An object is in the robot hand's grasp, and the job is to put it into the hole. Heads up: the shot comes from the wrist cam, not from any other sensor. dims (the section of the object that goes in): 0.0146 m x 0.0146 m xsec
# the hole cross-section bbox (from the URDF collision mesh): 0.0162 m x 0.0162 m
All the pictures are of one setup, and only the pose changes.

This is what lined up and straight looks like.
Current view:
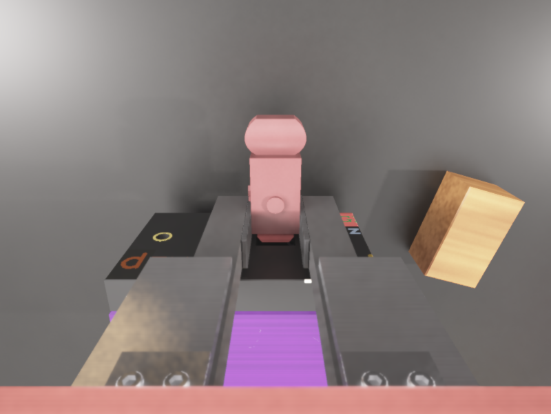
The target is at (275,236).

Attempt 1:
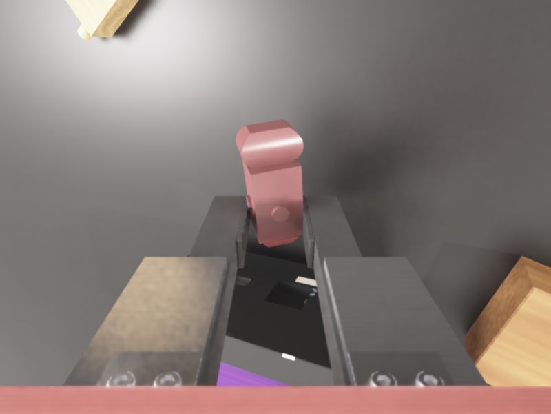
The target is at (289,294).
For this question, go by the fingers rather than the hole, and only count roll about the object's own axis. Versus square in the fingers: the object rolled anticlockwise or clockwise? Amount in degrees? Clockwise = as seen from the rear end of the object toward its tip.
Anticlockwise, 14°

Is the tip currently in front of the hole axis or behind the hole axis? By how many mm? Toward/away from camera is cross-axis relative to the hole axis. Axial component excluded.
Behind, 11 mm

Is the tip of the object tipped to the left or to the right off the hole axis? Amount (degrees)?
Right, 4°

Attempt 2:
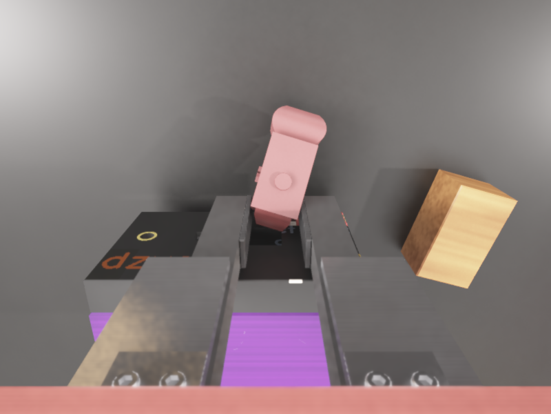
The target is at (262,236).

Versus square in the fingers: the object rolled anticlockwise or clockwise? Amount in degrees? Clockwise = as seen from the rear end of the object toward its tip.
Anticlockwise, 4°

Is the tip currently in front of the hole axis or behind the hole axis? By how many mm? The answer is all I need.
In front, 1 mm

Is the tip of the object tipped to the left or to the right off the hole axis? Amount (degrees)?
Left, 17°

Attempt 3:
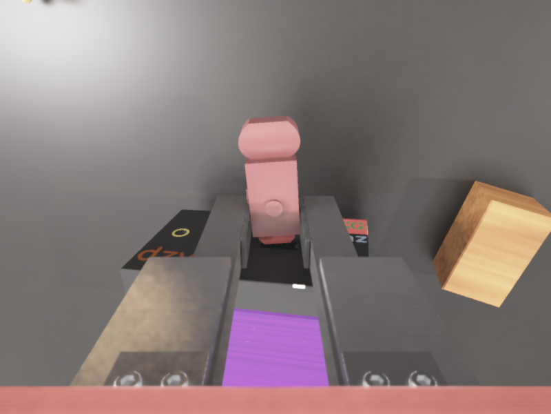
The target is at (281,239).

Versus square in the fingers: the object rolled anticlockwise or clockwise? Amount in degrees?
0°

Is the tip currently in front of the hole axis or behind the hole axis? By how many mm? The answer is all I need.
In front, 5 mm

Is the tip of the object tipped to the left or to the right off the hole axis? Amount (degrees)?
Right, 2°

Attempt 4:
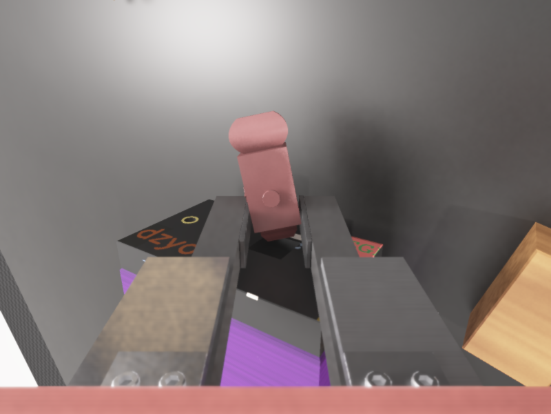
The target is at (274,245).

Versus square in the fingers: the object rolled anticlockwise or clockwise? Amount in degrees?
Clockwise, 1°

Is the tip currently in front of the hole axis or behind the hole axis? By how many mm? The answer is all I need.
Behind, 4 mm

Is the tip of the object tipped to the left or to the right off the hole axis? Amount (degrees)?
Right, 12°

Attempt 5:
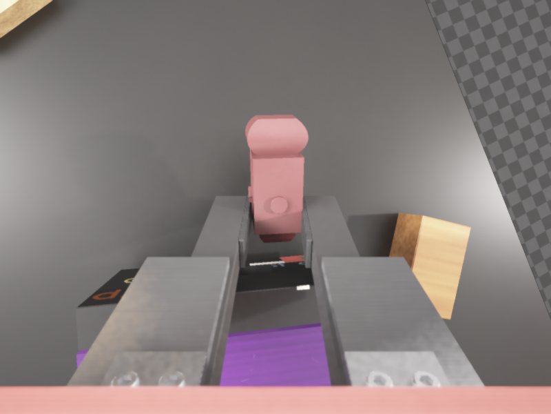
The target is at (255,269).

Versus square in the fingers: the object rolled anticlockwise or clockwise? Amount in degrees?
Anticlockwise, 7°

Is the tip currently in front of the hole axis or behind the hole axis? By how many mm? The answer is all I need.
Behind, 3 mm

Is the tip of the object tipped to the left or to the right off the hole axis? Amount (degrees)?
Left, 2°

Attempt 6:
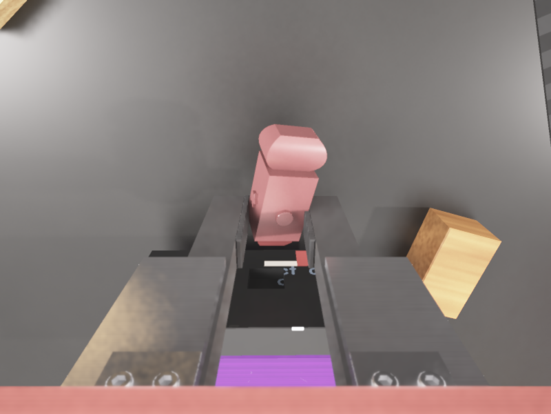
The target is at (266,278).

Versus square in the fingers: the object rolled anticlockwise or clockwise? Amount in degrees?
Anticlockwise, 13°

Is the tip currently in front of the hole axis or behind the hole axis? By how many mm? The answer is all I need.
Behind, 1 mm

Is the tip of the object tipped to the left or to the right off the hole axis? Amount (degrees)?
Left, 11°

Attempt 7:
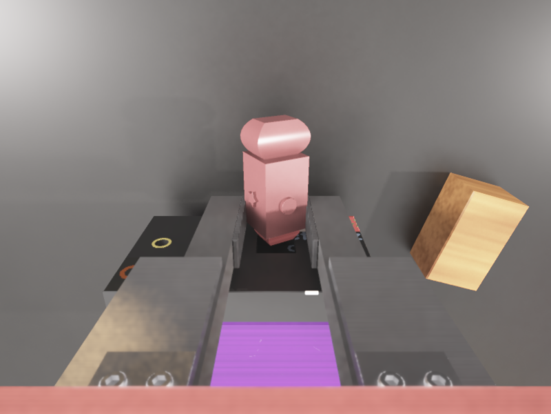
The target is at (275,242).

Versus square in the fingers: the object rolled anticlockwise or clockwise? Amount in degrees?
Anticlockwise, 30°

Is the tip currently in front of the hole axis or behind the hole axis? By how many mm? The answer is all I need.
Behind, 3 mm

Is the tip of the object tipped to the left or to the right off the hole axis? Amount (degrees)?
0°
